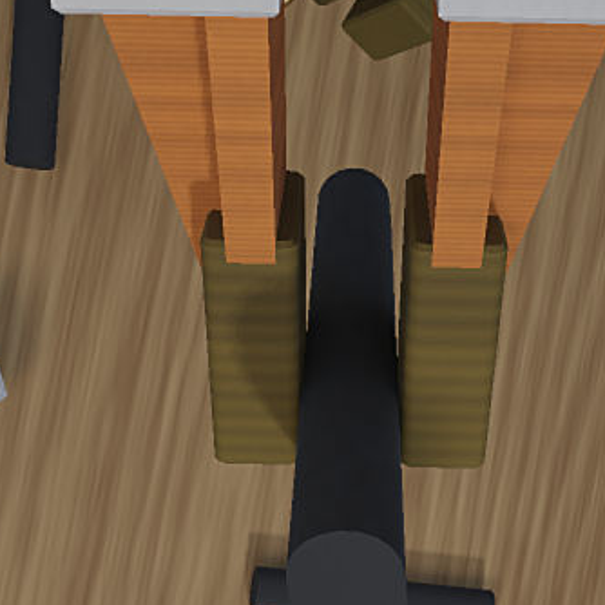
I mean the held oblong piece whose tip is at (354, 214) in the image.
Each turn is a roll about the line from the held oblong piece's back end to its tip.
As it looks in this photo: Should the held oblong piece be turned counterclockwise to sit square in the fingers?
No
